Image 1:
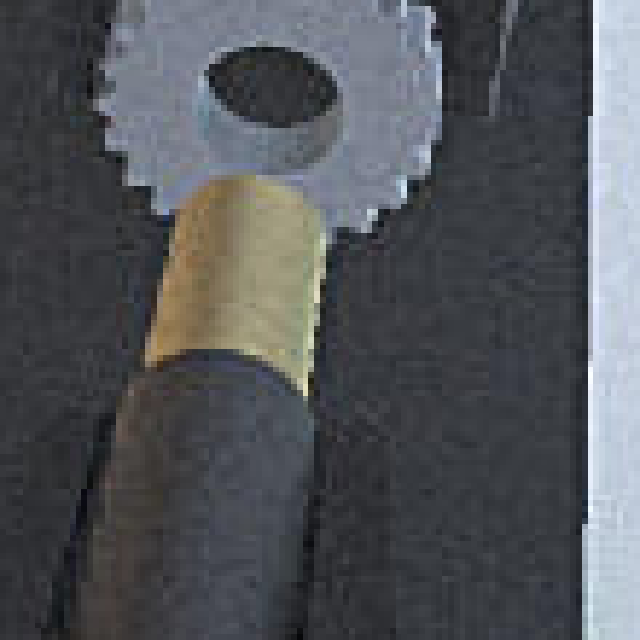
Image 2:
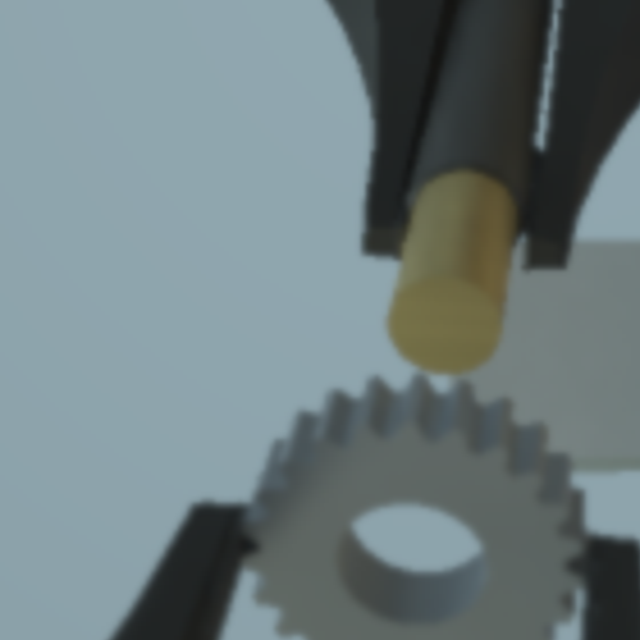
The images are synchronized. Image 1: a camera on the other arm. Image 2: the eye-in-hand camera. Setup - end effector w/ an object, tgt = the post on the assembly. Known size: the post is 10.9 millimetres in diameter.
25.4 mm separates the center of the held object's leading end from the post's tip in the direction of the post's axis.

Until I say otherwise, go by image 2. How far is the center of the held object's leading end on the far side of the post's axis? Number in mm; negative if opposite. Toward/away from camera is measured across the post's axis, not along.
3
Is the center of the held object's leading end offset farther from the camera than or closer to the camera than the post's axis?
farther
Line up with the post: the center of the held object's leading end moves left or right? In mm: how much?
1 mm left
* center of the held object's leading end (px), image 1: (268, 110)
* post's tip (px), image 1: (249, 239)
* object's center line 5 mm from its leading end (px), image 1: (273, 80)
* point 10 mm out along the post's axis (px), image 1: (261, 169)
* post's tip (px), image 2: (444, 326)
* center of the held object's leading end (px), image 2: (421, 513)
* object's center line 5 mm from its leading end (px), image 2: (414, 547)
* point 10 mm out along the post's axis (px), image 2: (433, 382)
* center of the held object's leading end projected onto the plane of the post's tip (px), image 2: (450, 359)
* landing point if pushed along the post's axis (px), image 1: (239, 281)
